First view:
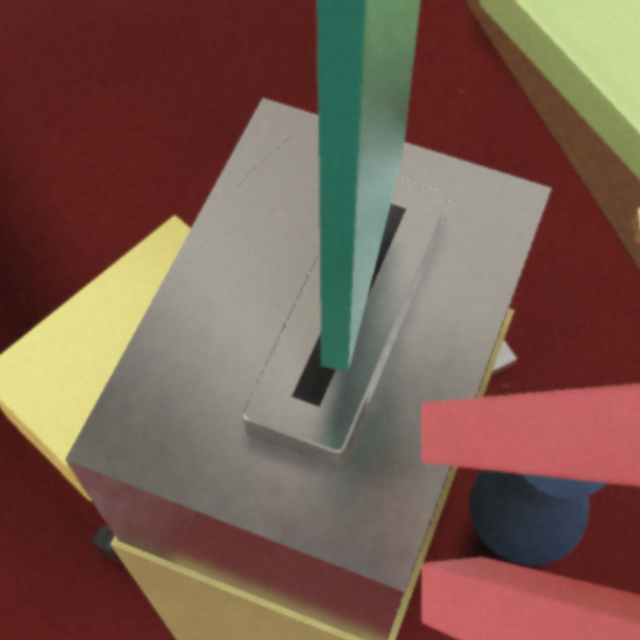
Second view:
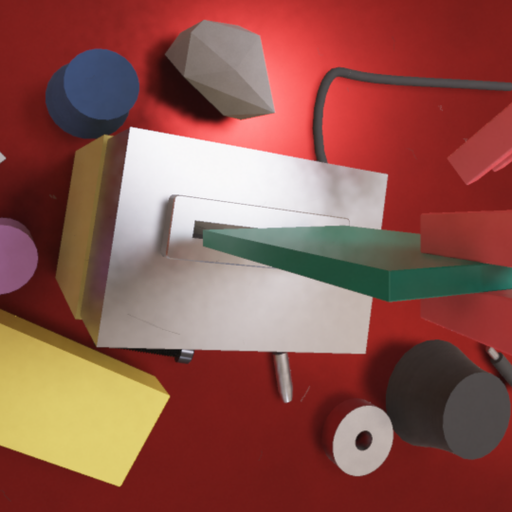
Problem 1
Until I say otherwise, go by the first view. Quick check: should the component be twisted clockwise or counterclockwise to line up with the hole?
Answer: clockwise
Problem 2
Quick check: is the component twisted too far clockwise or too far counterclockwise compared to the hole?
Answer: counterclockwise
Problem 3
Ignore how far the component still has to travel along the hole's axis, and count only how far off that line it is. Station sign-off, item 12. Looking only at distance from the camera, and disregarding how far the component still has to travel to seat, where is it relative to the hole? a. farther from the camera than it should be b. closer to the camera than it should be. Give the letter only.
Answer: a
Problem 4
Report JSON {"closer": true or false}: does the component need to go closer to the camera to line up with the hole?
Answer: {"closer": true}
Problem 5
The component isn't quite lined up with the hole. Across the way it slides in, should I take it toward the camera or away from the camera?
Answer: toward
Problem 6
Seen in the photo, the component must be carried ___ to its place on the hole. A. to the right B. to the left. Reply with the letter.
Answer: B
